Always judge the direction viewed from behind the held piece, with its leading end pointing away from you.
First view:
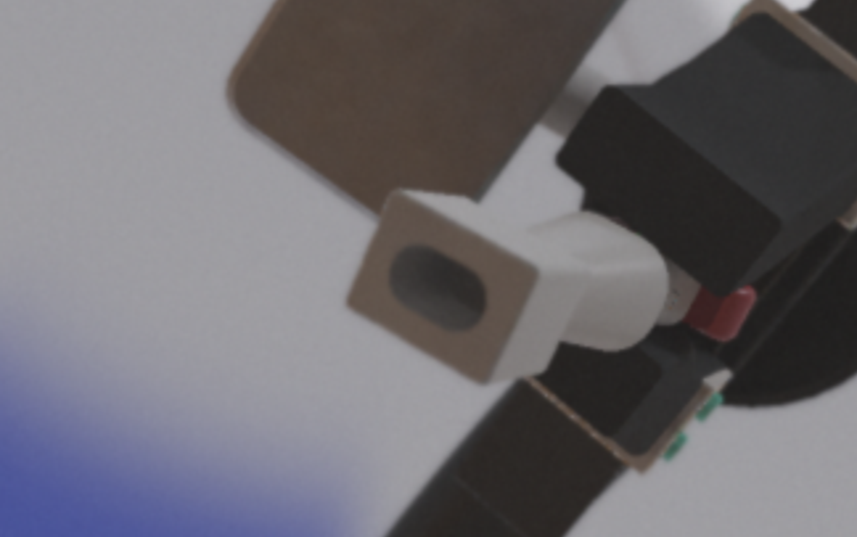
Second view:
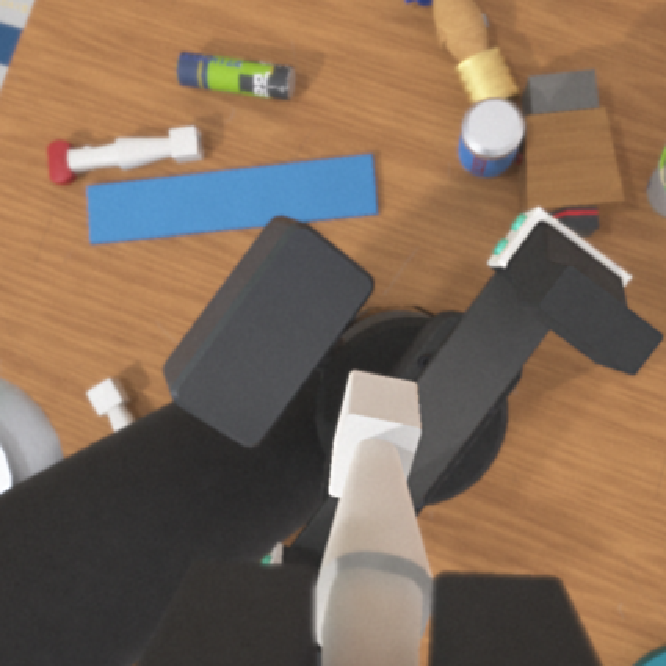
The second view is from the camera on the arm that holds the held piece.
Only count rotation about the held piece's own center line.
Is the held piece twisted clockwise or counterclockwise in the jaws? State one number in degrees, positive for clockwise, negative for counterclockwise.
11.3
